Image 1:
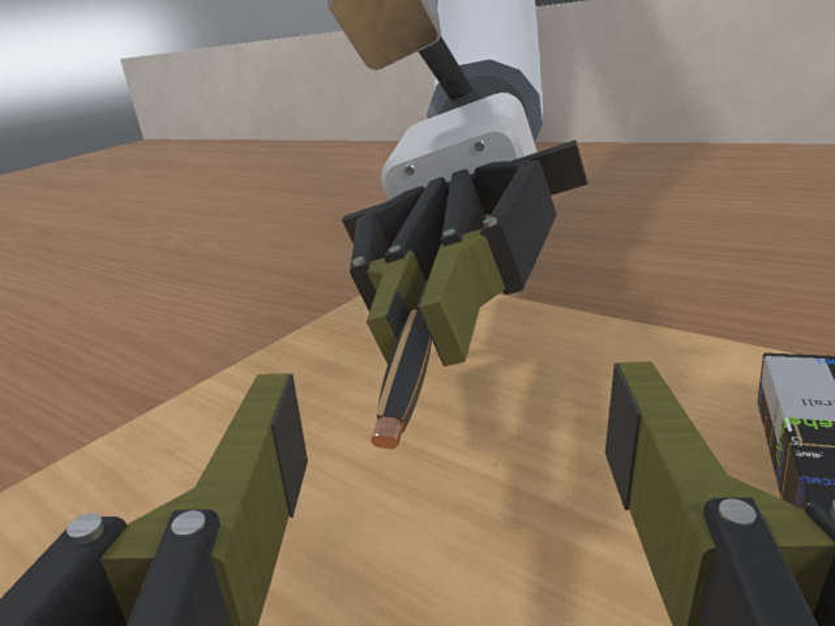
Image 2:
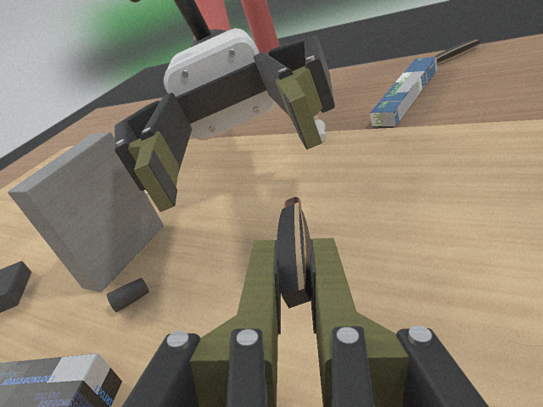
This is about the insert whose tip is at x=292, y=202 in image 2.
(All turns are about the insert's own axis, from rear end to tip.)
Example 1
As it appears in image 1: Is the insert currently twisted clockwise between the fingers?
yes
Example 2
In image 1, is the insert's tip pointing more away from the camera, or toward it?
toward
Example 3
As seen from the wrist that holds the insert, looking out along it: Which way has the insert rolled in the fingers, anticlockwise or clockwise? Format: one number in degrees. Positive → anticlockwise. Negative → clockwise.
22
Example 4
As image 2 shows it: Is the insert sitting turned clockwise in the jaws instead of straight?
no
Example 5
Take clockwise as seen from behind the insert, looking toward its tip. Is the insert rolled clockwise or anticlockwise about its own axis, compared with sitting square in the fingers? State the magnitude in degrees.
22° anticlockwise
